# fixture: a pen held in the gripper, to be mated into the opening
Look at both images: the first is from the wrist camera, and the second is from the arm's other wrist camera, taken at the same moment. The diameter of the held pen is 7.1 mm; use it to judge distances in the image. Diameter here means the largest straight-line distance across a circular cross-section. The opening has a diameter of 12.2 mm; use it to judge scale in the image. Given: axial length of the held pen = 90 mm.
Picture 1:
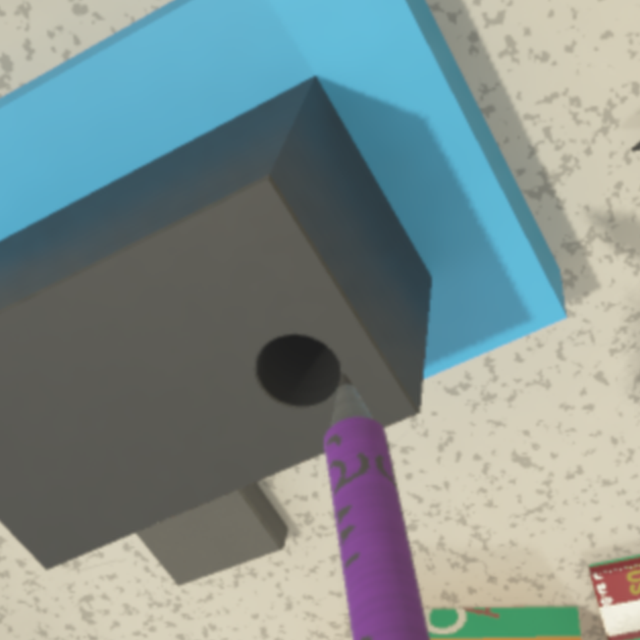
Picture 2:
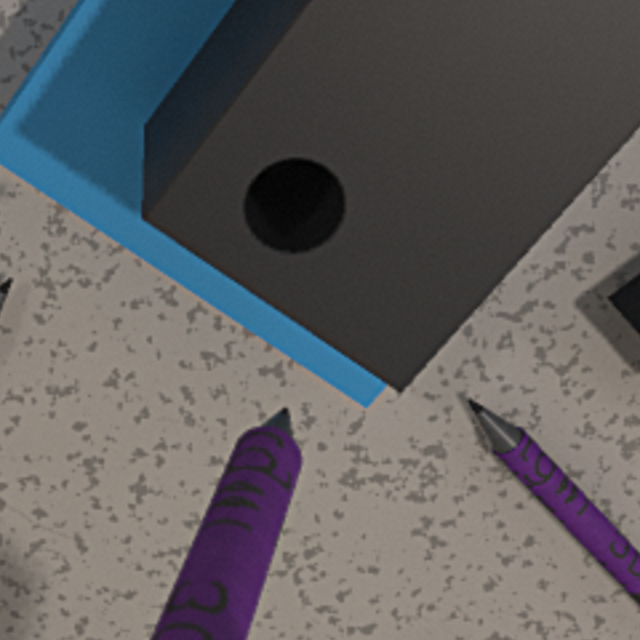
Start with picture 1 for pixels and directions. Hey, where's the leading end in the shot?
(343,376)
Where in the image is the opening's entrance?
(298,372)
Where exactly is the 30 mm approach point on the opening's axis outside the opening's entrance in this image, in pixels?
(262,501)
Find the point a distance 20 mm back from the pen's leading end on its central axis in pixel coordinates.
(365,495)
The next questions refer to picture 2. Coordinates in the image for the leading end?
(285,410)
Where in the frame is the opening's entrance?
(294,207)
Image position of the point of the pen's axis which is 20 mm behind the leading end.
(252,498)
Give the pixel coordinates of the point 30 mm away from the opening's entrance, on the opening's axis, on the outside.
(325,303)
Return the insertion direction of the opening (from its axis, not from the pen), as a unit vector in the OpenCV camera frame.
[0.06, -0.35, 0.93]
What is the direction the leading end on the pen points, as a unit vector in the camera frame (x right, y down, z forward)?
[0.31, -0.31, 0.90]
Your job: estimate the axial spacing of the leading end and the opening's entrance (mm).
22
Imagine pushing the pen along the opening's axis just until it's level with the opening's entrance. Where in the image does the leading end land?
(268,327)
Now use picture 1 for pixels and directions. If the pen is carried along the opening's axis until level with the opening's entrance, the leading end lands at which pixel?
(361,291)
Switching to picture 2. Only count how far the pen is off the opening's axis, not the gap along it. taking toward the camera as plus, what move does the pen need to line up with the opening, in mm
+15 mm
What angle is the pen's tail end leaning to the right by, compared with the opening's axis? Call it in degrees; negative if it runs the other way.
-14
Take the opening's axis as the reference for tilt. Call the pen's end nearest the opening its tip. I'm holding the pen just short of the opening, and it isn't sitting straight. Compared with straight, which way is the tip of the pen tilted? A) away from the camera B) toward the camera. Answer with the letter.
A
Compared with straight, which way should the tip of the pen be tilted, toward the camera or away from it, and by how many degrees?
Toward the camera, 6°
